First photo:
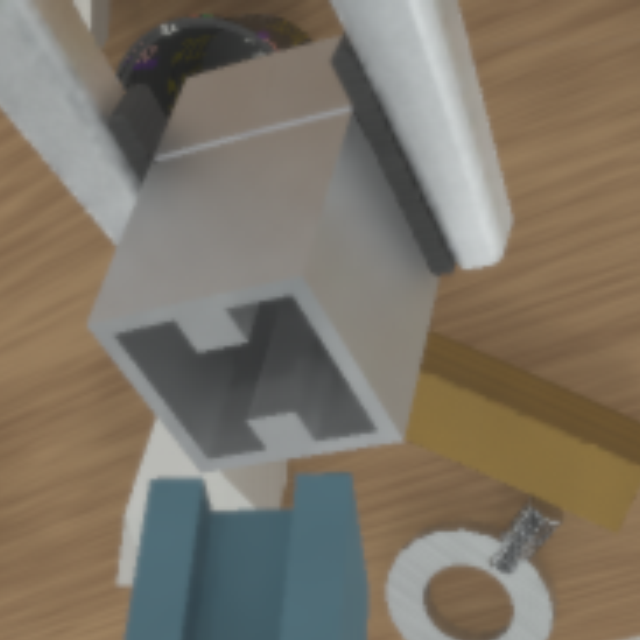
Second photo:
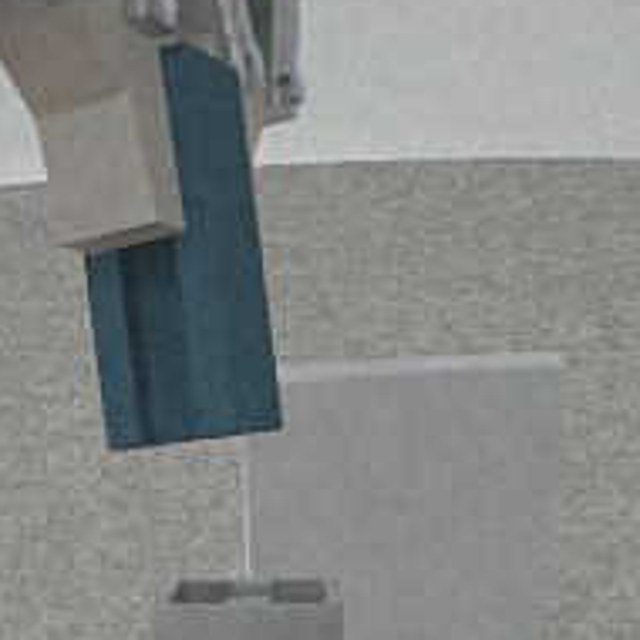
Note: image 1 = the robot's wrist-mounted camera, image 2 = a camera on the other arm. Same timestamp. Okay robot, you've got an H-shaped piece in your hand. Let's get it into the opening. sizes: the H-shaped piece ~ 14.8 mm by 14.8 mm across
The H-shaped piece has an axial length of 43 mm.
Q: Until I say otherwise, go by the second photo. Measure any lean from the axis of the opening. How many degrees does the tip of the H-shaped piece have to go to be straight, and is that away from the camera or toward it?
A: 2°, away from the camera
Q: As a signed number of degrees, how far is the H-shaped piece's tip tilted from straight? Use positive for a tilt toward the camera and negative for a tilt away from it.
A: +2°
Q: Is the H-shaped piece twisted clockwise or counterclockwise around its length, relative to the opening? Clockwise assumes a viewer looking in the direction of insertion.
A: clockwise
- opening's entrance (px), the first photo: [247, 382]
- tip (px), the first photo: [264, 533]
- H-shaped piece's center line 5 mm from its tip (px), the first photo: [258, 586]
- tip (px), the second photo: [198, 440]
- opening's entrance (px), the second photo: [250, 591]
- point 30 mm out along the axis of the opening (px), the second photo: [249, 321]
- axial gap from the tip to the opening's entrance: 17 mm
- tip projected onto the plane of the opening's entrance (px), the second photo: [199, 591]
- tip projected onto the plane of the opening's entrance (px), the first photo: [307, 372]
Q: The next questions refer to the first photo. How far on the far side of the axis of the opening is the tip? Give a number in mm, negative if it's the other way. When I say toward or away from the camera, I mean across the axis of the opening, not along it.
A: -3
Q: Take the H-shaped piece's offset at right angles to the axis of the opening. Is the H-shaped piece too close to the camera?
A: Yes.
